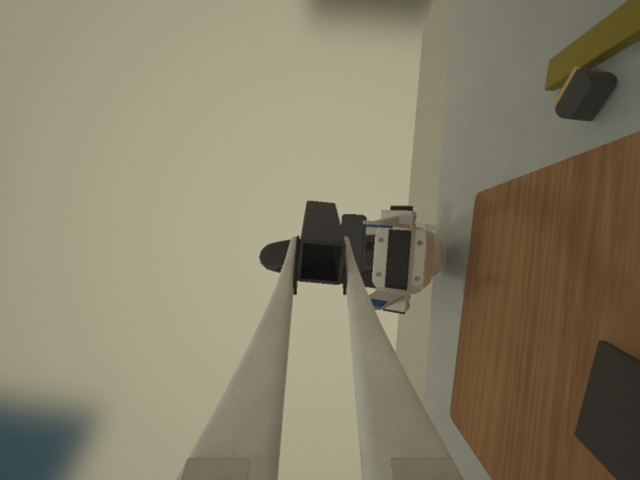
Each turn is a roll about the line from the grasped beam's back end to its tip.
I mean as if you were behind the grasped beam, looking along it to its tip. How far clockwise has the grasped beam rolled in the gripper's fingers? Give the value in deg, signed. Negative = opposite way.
5.9
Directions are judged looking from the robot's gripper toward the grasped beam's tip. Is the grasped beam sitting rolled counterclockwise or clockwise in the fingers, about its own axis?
clockwise
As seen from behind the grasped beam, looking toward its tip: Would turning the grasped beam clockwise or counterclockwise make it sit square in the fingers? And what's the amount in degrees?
5.9° counterclockwise
